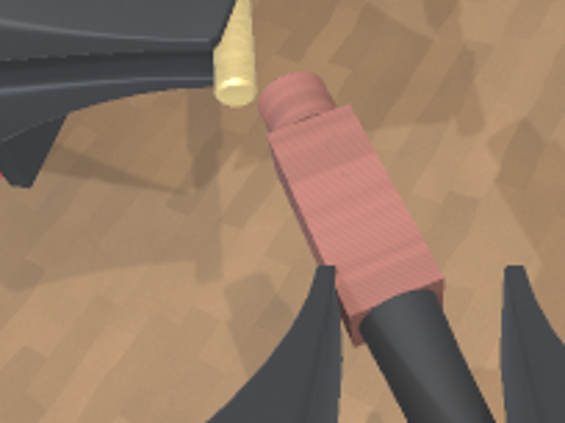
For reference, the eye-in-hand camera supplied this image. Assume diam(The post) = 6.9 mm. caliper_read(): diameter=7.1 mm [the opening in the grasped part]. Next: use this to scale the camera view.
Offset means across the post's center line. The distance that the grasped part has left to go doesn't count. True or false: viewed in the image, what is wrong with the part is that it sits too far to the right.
True
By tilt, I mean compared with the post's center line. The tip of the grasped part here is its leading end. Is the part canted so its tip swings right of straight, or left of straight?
Left
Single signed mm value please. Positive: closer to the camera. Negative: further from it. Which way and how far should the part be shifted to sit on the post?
-1.3
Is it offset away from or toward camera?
Toward
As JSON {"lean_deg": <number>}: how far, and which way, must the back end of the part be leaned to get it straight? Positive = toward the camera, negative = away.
{"lean_deg": -2}
